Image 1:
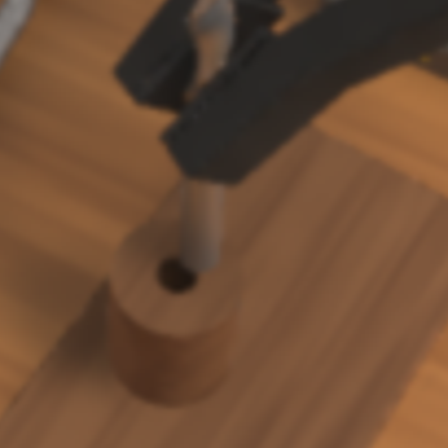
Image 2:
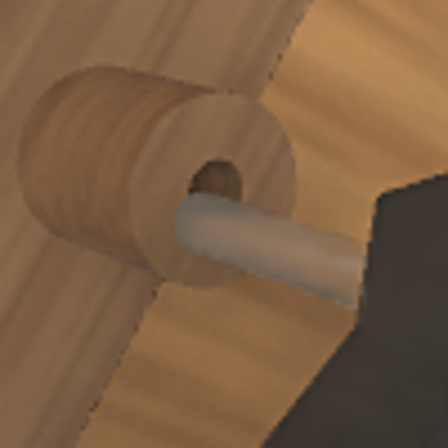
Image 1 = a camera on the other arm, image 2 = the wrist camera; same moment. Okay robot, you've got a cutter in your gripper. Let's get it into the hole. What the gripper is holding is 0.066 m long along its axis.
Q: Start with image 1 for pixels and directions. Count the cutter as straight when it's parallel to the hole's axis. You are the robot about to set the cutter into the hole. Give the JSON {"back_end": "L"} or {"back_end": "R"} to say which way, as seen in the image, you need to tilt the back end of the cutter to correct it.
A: {"back_end": "R"}
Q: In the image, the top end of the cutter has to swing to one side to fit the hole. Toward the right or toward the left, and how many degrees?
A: Toward the right, 2°
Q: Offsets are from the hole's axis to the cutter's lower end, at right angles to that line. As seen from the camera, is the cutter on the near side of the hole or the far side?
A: far
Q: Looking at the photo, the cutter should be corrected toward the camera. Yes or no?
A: Yes
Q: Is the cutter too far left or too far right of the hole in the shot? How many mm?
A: Right, 3 mm
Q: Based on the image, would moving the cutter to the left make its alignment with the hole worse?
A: No
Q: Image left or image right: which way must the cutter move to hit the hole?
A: Image left
